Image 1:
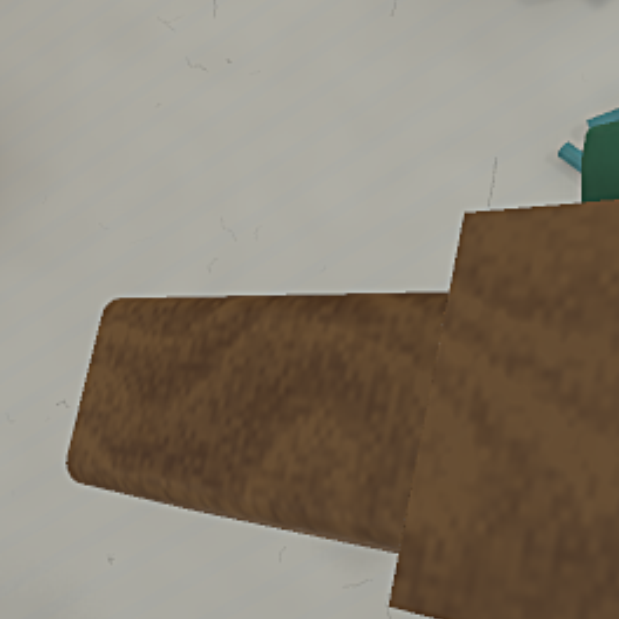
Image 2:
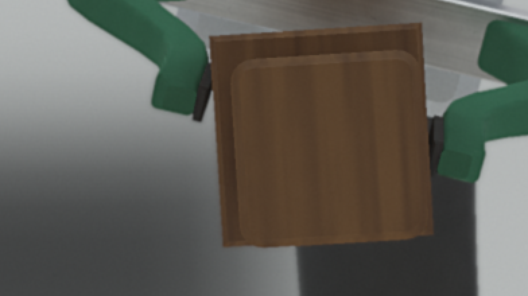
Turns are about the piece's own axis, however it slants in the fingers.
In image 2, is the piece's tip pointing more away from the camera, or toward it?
Toward
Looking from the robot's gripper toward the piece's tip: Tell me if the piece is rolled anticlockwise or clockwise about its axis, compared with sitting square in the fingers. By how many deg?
Clockwise, 17°
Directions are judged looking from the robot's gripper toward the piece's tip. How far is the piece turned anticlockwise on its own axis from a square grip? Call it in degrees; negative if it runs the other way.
-17
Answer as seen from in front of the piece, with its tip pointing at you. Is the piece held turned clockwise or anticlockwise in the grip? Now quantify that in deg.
Anticlockwise, 17°
